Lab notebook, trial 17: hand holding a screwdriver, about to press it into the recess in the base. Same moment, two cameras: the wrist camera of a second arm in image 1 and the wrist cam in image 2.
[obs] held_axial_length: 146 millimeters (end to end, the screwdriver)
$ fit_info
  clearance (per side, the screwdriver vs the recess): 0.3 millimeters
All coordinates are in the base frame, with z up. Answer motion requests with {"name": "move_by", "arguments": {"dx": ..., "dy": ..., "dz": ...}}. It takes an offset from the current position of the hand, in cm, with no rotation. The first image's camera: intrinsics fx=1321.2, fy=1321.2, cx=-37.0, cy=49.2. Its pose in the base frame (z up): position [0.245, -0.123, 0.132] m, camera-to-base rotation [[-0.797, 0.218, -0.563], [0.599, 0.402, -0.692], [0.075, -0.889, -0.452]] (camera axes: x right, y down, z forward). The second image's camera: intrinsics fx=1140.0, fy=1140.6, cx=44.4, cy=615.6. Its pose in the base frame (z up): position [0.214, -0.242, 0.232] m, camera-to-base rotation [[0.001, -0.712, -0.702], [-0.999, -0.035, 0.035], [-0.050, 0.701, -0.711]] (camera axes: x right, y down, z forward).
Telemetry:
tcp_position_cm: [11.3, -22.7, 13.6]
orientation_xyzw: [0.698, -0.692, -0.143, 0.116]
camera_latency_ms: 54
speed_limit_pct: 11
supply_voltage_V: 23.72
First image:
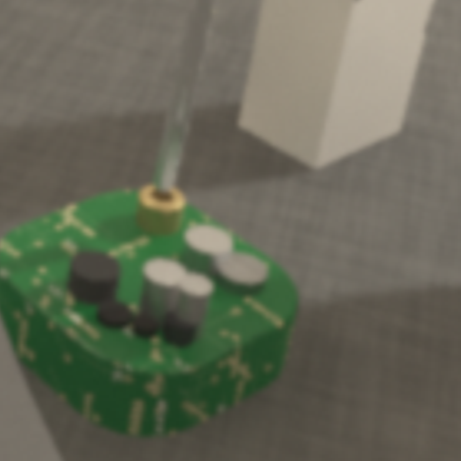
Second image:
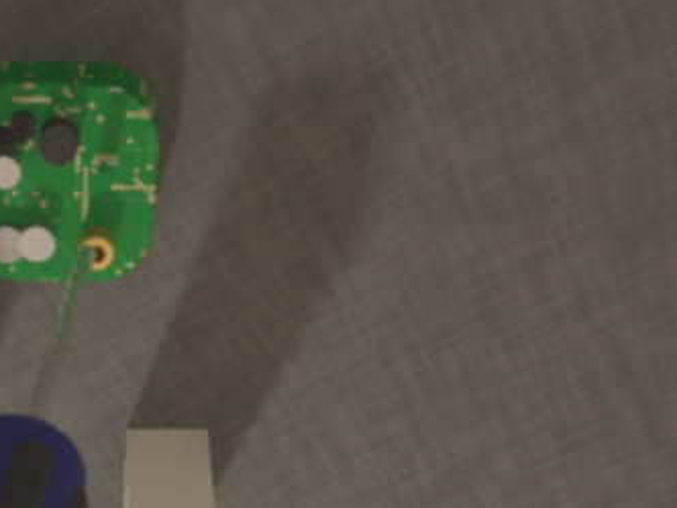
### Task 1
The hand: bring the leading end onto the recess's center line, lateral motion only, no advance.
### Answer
{"name": "move_by", "arguments": {"dx": -0.2, "dy": -0.2, "dz": 0.0}}

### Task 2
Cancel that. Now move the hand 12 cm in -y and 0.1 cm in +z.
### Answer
{"name": "move_by", "arguments": {"dx": 0.0, "dy": -12.0, "dz": 0.1}}
